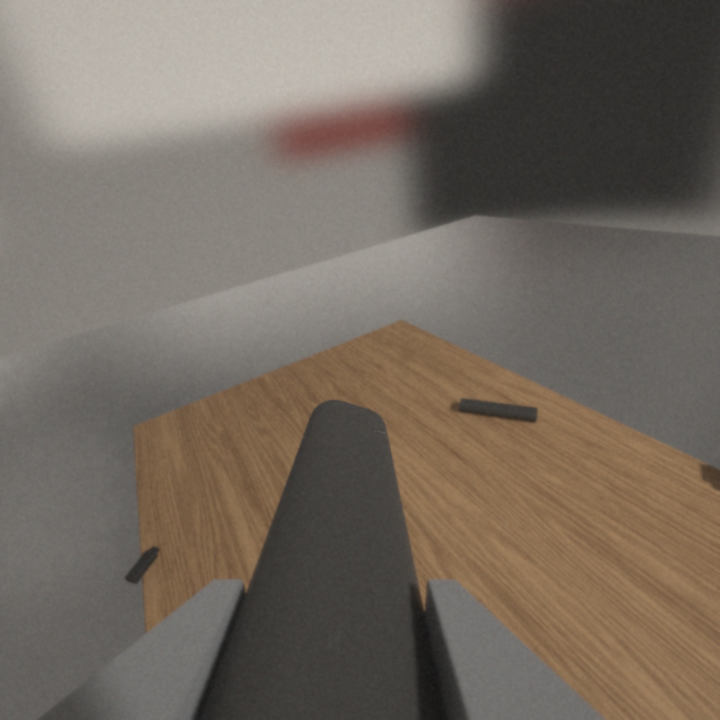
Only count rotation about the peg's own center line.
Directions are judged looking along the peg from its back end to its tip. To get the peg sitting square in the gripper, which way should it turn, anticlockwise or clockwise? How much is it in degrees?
18° anticlockwise
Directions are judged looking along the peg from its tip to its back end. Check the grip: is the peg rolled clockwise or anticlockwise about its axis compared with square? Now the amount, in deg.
18° anticlockwise
